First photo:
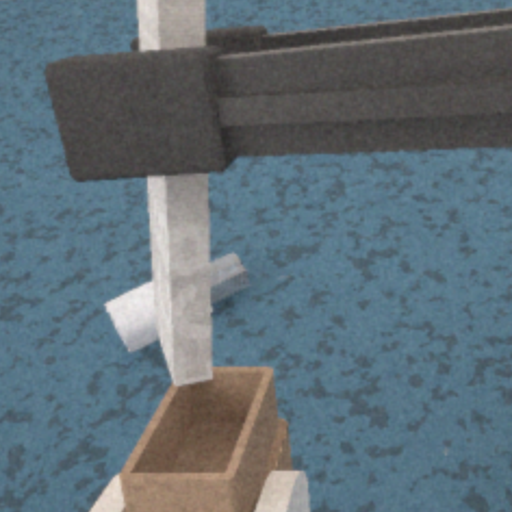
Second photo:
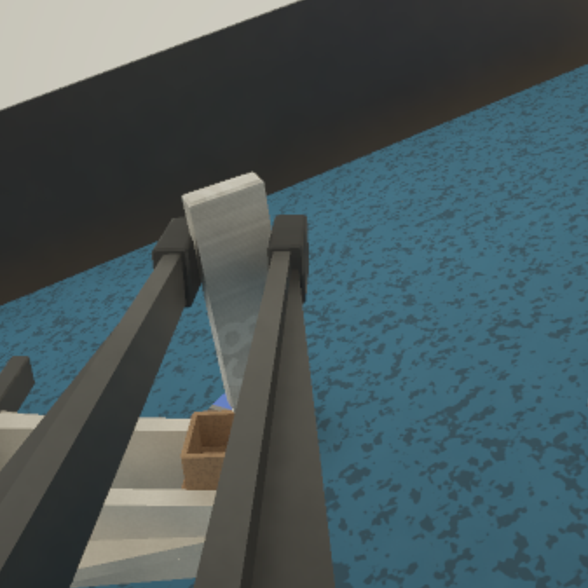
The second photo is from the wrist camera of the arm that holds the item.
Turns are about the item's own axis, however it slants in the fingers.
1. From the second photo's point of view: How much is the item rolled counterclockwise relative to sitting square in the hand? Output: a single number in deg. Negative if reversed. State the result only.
29
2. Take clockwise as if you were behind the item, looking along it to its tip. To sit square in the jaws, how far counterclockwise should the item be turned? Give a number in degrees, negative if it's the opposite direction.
-29
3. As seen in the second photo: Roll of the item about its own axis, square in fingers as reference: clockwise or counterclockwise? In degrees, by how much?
counterclockwise, 29°
